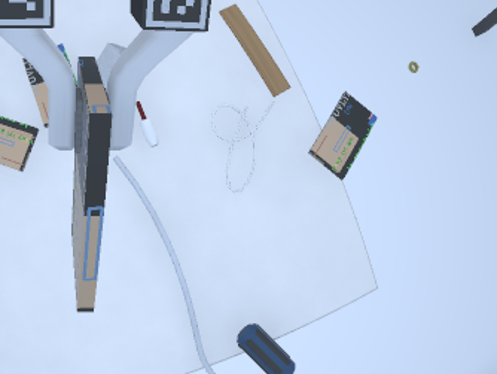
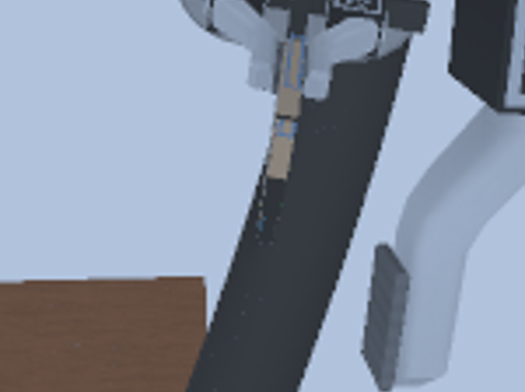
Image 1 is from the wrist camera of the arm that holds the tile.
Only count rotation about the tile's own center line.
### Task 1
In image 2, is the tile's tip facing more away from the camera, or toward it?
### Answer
toward
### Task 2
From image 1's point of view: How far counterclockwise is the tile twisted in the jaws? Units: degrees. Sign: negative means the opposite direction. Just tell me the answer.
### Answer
0
